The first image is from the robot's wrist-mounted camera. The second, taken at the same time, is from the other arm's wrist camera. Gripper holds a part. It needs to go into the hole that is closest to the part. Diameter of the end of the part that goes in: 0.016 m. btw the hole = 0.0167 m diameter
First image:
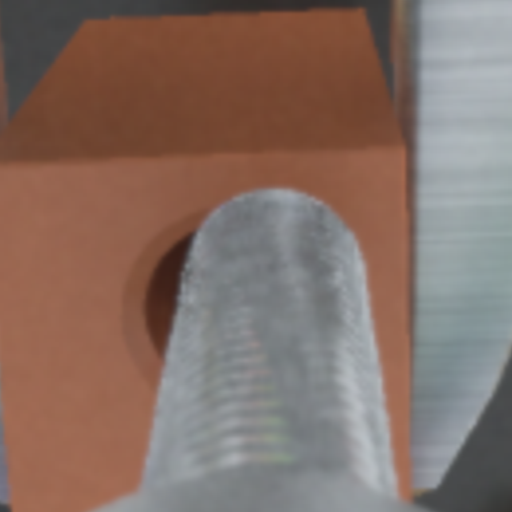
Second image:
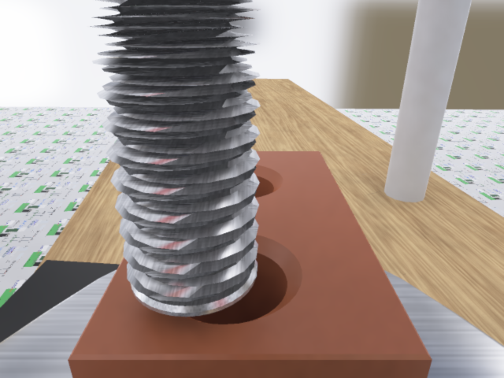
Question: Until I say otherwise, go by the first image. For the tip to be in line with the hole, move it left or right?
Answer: Left

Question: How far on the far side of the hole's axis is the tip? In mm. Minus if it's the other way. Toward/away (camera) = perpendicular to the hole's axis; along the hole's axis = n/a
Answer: -5

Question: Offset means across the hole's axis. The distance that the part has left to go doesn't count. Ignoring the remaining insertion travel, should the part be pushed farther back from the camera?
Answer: Yes.

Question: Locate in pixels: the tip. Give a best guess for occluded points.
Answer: (274, 272)

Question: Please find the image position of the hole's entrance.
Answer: (234, 316)

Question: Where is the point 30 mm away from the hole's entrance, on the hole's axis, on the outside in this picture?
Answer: (224, 429)

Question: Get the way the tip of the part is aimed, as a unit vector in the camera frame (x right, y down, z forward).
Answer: [0.01, -0.34, 0.94]

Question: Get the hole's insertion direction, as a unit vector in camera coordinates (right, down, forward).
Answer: [0.01, -0.34, 0.94]

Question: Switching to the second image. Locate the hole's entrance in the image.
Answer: (228, 269)

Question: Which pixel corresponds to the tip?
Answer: (195, 275)

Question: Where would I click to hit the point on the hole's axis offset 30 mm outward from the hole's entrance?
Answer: (221, 39)

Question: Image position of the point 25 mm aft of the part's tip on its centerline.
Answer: (179, 66)

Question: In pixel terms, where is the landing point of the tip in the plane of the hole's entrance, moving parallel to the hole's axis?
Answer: (196, 292)

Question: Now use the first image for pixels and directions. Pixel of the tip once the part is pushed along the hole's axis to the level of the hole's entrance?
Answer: (274, 264)

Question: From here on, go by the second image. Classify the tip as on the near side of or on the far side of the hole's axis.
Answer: Near side

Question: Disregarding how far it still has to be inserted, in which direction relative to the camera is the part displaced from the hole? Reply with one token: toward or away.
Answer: toward
